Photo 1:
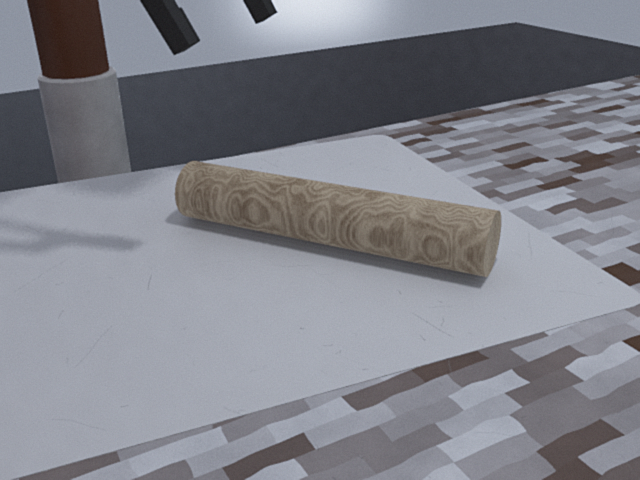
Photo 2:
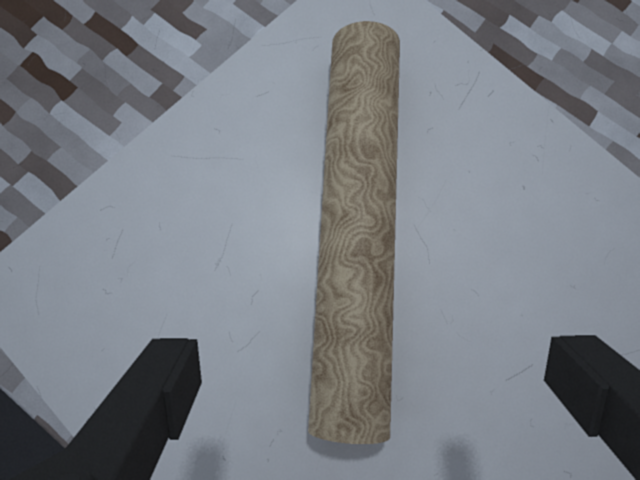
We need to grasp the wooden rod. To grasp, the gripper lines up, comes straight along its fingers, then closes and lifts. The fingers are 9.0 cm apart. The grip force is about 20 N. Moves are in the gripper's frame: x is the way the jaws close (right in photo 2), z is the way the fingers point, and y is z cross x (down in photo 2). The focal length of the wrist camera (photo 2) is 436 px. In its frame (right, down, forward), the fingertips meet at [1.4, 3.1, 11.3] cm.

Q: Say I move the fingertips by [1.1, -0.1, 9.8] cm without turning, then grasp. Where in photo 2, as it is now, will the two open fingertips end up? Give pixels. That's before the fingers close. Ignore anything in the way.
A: [275, 240] and [465, 239]

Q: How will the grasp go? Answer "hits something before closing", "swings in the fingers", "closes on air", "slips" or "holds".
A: closes on air

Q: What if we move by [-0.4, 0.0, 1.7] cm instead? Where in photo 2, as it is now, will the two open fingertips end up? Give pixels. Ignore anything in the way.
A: [202, 328] and [506, 326]

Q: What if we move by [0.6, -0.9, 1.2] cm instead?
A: [230, 308] and [552, 305]
